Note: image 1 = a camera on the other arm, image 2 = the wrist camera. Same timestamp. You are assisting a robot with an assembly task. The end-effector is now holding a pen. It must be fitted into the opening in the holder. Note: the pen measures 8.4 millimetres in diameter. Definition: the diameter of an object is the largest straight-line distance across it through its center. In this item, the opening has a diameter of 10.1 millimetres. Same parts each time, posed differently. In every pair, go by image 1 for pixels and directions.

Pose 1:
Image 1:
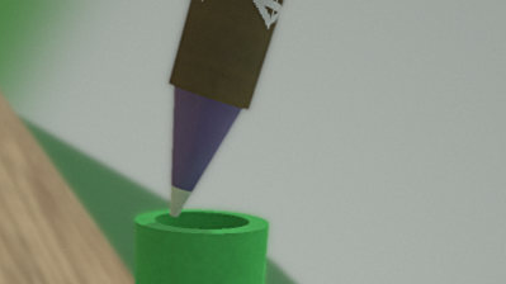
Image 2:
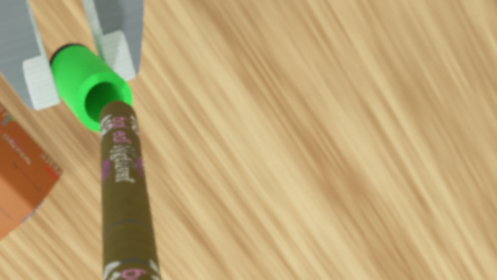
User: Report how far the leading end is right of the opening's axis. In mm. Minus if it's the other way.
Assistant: -3
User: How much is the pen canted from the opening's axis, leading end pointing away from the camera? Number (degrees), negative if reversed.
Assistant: 2
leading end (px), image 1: (173, 215)

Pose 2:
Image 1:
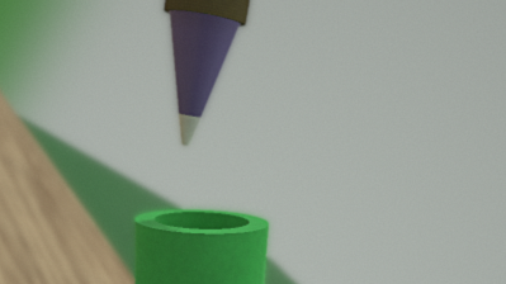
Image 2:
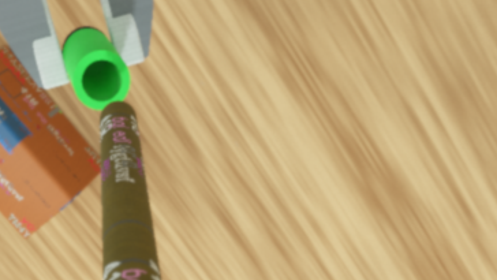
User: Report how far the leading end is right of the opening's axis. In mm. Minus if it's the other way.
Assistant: -2
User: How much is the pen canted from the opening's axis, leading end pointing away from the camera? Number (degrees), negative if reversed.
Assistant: 0
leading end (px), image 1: (185, 145)
